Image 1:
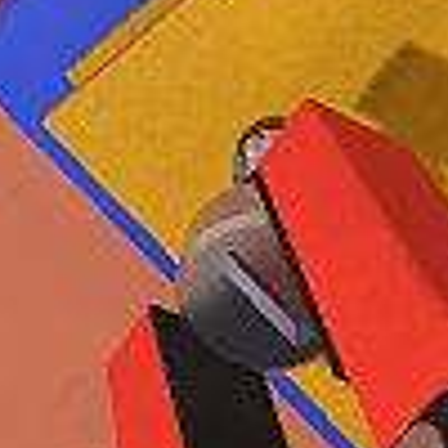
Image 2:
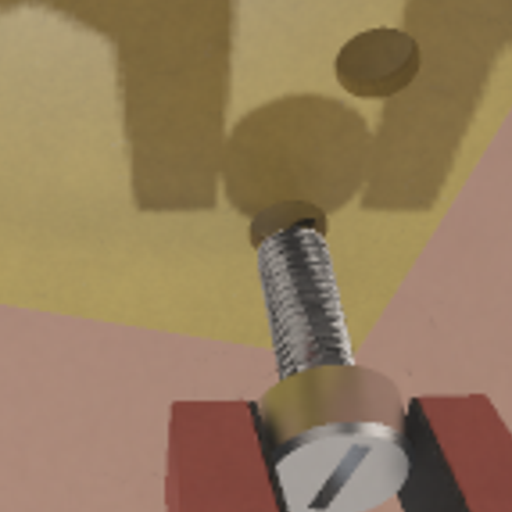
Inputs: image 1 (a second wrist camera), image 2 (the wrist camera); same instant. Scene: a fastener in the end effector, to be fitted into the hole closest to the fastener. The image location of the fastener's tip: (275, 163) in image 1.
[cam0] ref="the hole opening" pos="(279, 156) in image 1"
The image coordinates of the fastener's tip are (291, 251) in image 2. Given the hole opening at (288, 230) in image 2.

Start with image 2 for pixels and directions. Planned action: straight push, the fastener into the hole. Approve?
Yes. It's lined up and straight, so guide it straight in.
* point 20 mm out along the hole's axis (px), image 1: (273, 236)
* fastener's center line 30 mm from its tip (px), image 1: (265, 296)
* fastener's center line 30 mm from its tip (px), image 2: (338, 475)
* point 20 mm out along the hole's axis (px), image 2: (318, 369)
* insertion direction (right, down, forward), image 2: [-0.03, -0.75, 0.66]
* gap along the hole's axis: 3 mm
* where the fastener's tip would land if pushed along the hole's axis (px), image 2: (287, 233)
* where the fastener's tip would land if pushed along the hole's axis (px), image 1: (276, 153)
